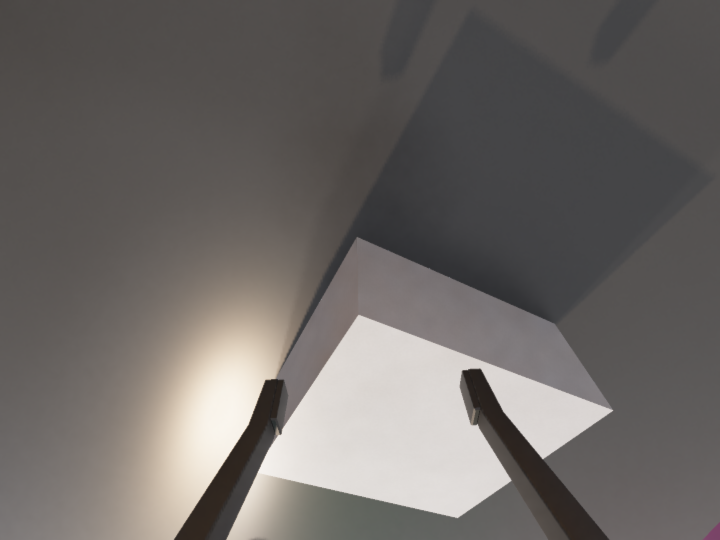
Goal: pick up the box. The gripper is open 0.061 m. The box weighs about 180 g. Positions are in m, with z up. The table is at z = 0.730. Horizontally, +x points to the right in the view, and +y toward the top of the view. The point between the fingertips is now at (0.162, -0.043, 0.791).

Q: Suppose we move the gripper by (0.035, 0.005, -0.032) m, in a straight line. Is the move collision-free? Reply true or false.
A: false
